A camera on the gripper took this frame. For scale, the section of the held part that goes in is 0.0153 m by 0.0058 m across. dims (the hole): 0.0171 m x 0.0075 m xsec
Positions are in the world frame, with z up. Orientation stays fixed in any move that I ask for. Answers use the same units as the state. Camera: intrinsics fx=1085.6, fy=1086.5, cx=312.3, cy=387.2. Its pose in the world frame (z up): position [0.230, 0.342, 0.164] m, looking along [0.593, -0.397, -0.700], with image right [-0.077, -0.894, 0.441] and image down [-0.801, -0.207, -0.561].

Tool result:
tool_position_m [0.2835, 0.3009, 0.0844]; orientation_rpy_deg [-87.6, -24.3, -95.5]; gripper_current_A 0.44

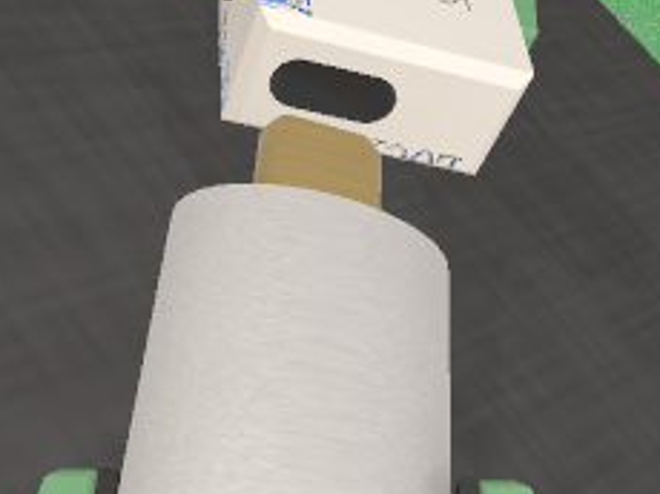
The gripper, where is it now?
[0.2835, 0.3009, 0.0844]
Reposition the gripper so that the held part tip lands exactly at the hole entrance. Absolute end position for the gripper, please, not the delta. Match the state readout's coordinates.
[0.2941, 0.2982, 0.0843]
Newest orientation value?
[-87.6, -24.3, -95.5]
